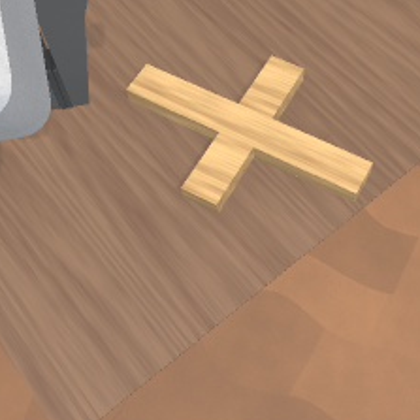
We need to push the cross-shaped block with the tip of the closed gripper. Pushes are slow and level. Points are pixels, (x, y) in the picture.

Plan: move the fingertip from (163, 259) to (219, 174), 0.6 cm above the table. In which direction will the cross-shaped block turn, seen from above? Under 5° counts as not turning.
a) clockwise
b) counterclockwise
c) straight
c
